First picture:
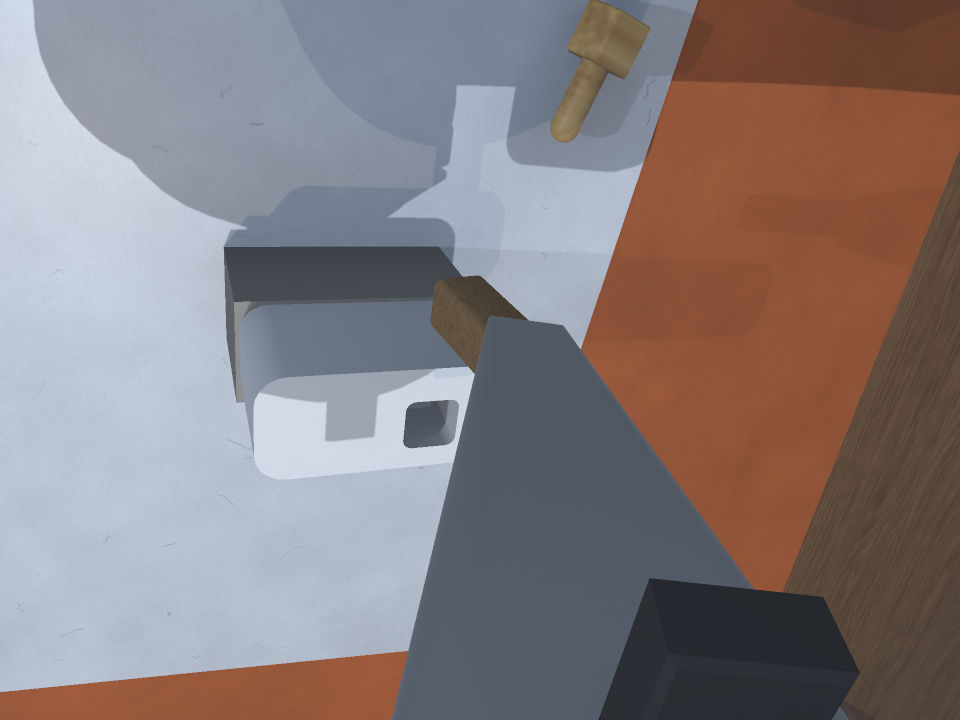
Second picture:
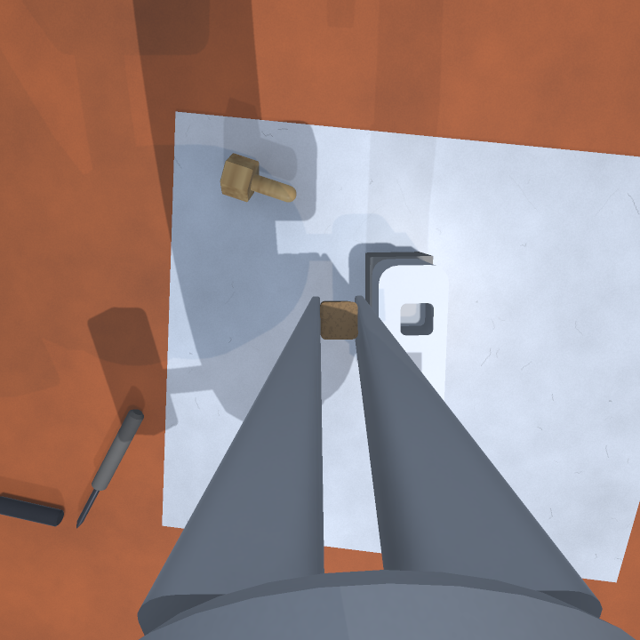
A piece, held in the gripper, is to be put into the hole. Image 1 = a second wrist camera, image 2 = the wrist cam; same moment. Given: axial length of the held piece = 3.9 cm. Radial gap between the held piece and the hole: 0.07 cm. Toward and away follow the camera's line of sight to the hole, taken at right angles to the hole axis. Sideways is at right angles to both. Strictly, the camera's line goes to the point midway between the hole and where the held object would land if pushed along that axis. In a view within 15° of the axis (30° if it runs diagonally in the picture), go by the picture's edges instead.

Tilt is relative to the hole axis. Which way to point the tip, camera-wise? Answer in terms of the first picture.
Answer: Away from the camera.

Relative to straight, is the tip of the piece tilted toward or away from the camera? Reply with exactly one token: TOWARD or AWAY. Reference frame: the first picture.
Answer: TOWARD

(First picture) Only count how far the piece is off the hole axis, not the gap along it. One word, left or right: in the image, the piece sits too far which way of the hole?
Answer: right

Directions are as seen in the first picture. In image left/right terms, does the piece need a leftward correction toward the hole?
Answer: Yes

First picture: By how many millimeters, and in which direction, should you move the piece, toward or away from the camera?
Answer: 26.5 mm away from the camera

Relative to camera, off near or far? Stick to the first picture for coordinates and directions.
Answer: Near

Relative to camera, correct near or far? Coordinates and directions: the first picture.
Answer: Far

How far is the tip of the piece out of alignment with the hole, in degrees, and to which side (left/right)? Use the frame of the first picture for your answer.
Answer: 6 degrees, left

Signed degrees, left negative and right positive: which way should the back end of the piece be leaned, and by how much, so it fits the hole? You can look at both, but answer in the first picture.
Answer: -6°
